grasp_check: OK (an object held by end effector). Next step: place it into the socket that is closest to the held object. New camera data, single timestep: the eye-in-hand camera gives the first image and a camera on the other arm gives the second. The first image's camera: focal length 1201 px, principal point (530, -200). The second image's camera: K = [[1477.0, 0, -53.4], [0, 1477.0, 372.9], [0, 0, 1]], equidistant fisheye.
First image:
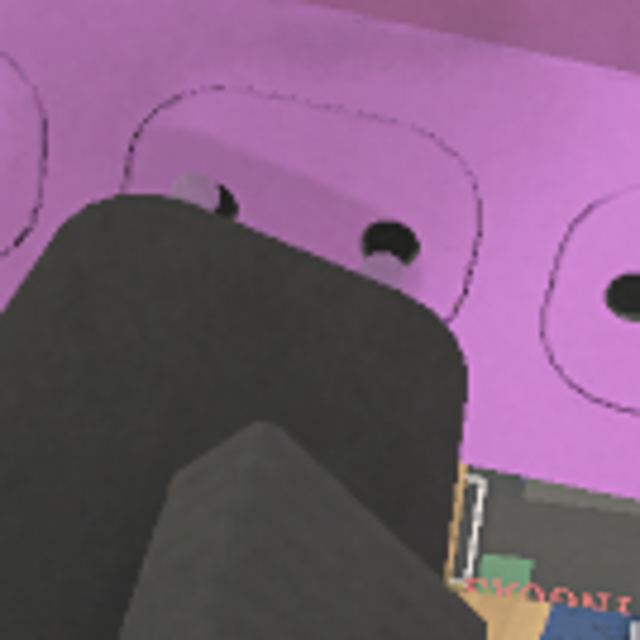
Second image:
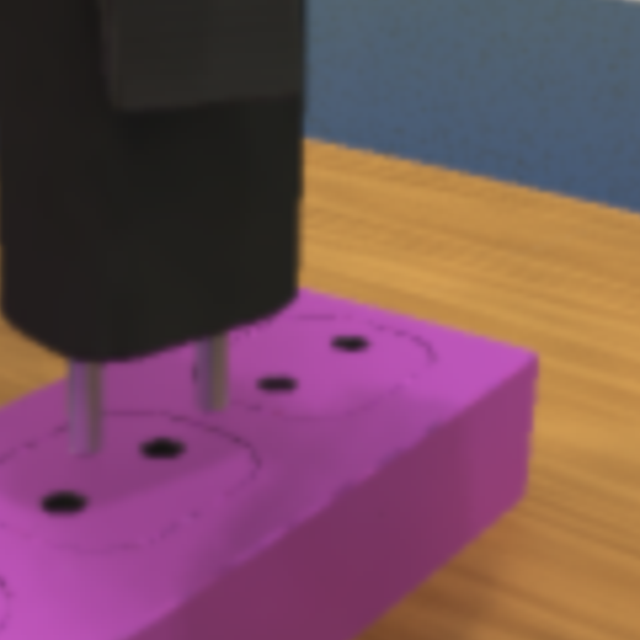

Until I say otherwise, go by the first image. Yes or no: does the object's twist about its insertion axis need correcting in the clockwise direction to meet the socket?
No
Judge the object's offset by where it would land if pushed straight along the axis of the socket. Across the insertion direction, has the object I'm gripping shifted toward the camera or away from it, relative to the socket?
It has shifted toward the camera.
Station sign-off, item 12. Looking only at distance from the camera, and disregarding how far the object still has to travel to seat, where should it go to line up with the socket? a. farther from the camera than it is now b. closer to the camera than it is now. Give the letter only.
a
